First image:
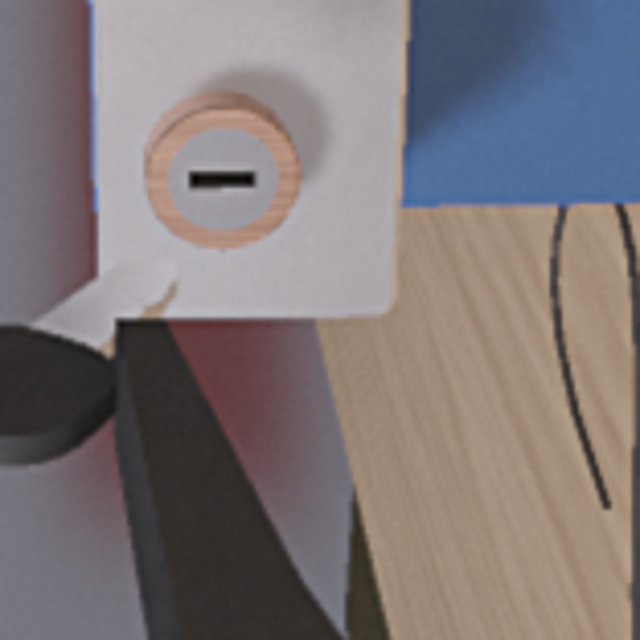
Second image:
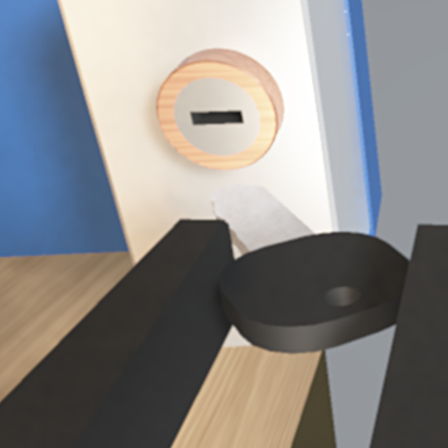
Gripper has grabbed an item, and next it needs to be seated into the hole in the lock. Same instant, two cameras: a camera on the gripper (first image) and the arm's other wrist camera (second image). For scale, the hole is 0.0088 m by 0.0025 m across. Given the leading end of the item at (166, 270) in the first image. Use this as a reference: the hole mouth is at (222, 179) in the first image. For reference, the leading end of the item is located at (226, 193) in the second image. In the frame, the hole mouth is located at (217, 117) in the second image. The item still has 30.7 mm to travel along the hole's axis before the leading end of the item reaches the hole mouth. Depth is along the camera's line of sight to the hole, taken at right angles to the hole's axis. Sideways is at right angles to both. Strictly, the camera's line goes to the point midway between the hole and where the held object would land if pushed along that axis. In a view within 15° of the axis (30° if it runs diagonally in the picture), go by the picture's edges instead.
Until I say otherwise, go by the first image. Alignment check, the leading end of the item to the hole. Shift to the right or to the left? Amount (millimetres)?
right, 8.7 mm
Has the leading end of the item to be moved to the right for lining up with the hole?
yes
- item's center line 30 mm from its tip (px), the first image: (19, 380)
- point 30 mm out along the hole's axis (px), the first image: (243, 266)
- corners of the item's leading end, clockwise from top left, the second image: (216, 187), (234, 184), (237, 198), (219, 202)
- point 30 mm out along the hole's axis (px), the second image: (165, 193)
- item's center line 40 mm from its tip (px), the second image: (348, 315)
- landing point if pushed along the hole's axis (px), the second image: (268, 115)
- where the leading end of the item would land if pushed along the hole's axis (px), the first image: (155, 180)
